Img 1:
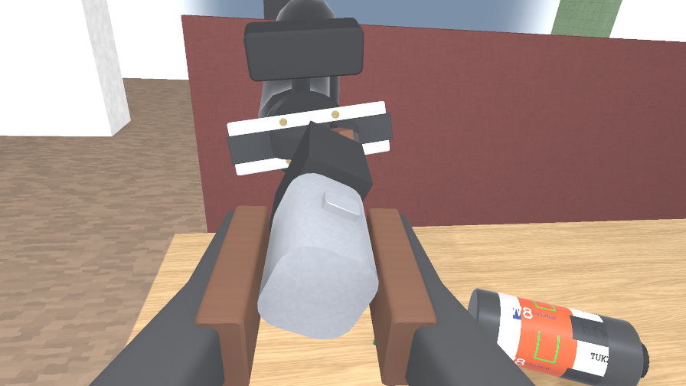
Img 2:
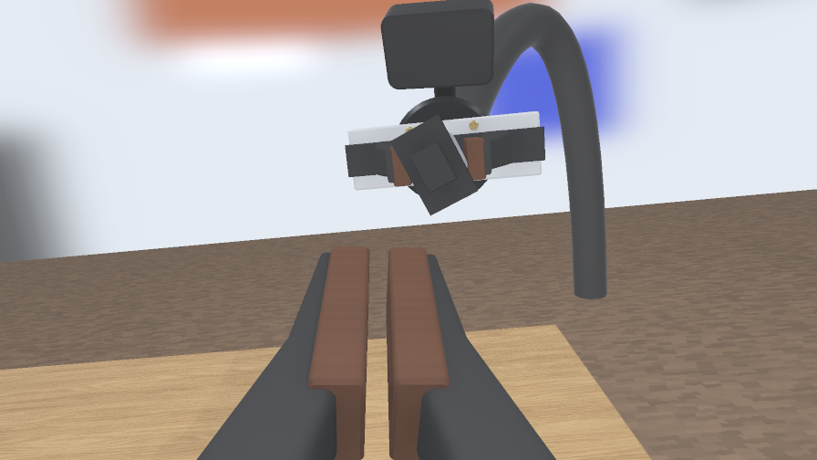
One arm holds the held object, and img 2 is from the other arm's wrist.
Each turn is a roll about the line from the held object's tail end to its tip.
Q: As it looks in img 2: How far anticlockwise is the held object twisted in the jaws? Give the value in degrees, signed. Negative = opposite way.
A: +23.6

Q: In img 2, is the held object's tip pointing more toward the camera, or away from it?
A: Toward

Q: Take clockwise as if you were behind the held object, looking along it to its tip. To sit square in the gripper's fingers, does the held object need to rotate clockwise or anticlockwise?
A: Anticlockwise
